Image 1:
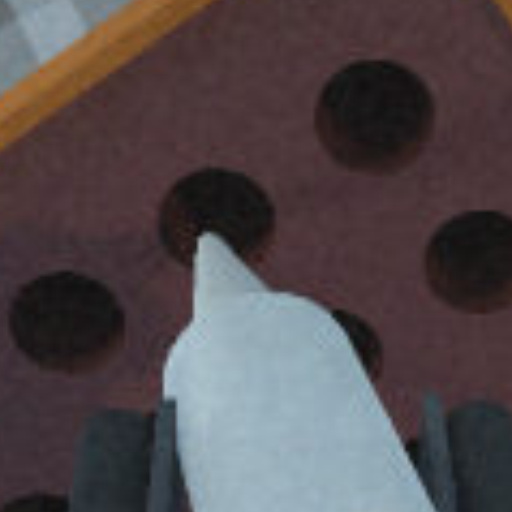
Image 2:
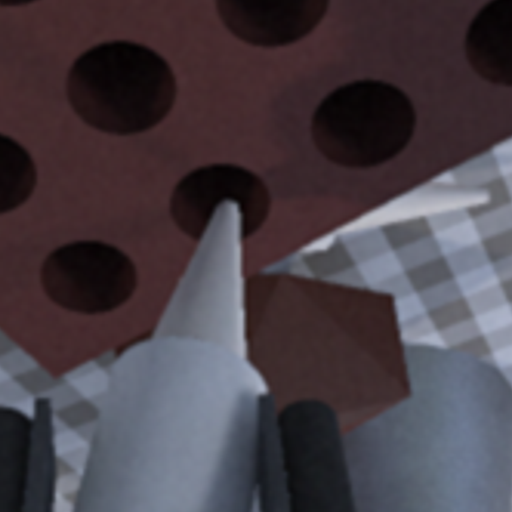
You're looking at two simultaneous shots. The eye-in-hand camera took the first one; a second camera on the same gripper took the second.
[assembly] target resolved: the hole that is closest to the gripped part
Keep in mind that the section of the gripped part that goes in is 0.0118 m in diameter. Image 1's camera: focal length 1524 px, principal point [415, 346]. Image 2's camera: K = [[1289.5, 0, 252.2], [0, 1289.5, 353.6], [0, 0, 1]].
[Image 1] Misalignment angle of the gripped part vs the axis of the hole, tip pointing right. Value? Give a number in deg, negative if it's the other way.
-11

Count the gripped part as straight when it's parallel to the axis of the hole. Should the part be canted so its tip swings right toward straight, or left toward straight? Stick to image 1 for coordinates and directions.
Right

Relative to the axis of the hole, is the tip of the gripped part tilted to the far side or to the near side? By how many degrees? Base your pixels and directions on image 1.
Far side, 3 degrees

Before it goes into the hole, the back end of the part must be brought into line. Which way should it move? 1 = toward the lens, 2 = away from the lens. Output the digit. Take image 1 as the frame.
2

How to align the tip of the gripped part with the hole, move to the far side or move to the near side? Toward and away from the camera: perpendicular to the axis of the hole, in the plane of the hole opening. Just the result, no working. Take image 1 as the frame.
Near side

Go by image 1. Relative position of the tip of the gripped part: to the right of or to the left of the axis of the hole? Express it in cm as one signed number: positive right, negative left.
-0.06

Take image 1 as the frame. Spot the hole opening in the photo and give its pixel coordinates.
[217, 223]

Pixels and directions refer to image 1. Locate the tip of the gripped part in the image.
[208, 243]

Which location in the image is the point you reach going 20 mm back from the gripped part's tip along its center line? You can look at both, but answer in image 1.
[240, 327]

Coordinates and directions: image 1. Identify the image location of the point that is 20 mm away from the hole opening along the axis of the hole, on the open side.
[208, 311]

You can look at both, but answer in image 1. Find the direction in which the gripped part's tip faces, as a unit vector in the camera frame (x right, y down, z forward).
[-0.26, -0.44, 0.86]

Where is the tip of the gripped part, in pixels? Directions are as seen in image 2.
[228, 209]

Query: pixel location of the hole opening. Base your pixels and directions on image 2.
[220, 204]

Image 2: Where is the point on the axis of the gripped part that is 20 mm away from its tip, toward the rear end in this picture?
[203, 325]

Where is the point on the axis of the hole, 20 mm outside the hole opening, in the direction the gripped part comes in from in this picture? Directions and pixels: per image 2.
[229, 316]

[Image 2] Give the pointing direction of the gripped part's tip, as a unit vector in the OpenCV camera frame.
[0.12, -0.71, 0.70]

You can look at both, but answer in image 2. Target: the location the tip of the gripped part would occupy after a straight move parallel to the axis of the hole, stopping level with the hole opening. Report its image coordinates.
[227, 196]

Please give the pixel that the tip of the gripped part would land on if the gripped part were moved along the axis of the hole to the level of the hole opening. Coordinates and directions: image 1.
[209, 234]
